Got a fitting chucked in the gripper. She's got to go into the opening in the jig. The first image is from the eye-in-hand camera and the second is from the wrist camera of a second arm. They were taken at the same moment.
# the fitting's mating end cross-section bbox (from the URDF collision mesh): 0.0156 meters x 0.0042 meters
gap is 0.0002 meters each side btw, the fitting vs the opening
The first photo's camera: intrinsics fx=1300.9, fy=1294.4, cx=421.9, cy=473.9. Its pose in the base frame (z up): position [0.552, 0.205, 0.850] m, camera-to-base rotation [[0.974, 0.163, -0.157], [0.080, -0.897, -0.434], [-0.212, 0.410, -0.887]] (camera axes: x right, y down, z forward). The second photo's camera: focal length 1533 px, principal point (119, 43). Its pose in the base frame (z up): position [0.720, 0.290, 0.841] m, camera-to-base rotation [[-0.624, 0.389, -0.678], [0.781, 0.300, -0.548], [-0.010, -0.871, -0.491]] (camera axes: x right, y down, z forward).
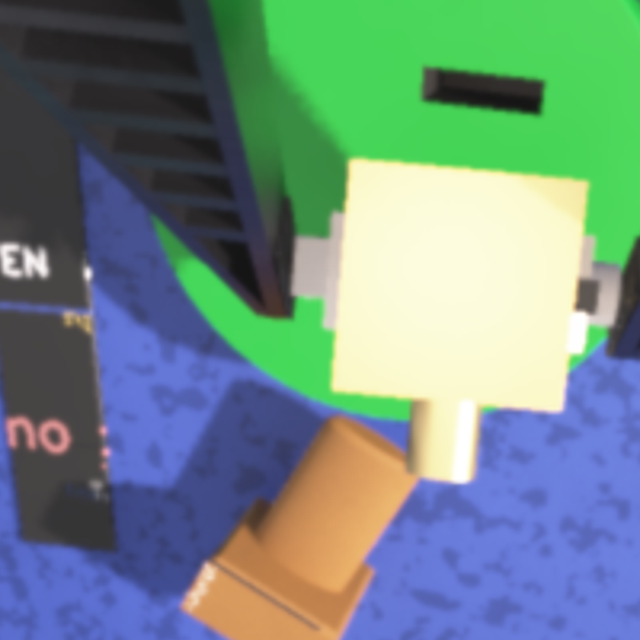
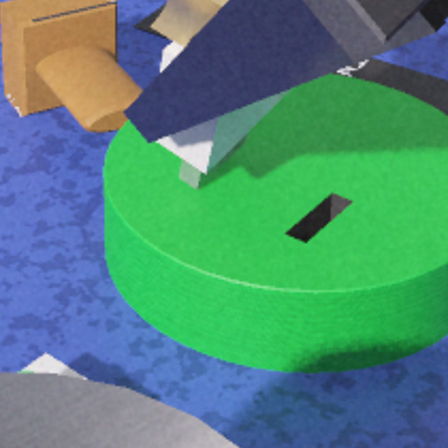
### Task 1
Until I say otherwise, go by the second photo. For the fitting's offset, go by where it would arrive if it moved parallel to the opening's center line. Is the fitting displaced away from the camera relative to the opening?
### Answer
Yes

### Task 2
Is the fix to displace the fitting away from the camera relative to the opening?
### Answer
No

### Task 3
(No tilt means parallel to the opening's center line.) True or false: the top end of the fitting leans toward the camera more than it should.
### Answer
True

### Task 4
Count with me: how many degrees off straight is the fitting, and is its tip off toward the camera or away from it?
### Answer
16 degrees, away from the camera.

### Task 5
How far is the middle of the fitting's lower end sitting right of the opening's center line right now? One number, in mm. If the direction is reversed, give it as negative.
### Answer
-19.9

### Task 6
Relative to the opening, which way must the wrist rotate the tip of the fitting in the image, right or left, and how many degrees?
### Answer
Right, 8 degrees

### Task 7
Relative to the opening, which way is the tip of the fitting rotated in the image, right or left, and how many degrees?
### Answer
Left, 8 degrees

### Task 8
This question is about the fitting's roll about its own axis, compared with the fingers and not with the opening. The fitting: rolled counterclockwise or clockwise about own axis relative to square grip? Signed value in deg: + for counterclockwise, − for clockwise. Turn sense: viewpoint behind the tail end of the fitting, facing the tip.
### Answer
1
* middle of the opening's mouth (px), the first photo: (482, 90)
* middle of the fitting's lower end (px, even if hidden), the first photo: (458, 273)
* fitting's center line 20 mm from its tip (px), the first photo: (458, 278)
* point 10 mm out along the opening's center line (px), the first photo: (468, 103)
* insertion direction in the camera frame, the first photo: [0.21, -0.41, 0.89]
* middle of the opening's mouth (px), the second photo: (319, 217)
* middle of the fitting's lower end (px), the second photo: (212, 161)
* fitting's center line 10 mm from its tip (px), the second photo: (219, 126)
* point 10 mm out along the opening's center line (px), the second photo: (322, 170)
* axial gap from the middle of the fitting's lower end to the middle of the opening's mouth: 1.9 mm
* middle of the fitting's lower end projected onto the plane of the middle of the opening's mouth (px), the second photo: (211, 169)
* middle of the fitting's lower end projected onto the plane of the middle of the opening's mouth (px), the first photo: (461, 269)
